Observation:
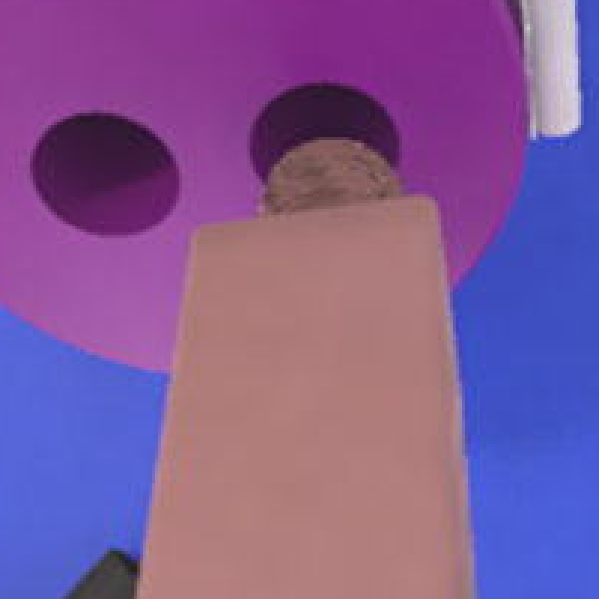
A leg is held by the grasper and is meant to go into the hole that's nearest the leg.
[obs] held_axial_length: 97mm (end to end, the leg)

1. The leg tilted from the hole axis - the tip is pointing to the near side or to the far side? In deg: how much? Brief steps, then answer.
If it were straight, the leg would be seen about 36° from end-on
It's seen about 26° from end-on
Its rear end leans 36 - 26 = 10° to the near side, so its tip points to the far side
So: Far side, 10°

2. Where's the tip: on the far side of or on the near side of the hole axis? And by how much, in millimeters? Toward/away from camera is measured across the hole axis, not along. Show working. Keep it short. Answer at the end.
Tip at (333, 205), hole at (324, 150)
Gap along the axis ≈ 13.0 mm
Pushed straight in, it lands at (335, 136)
Its miss has a component of 14.3 px to the near side
Scale that way ≈ 7.52 px/mm
Offset = 14.3 / 7.52 = 1.9 mm
So: Near side, 1.9 mm

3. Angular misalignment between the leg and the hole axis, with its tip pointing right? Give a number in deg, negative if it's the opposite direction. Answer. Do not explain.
0
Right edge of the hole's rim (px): (400, 153)
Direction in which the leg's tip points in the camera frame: [0.00, -0.62, 0.79]
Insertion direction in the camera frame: [0.01, -0.74, 0.67]
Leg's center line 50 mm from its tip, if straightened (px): (322, 562)
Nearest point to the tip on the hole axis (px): (322, 219)
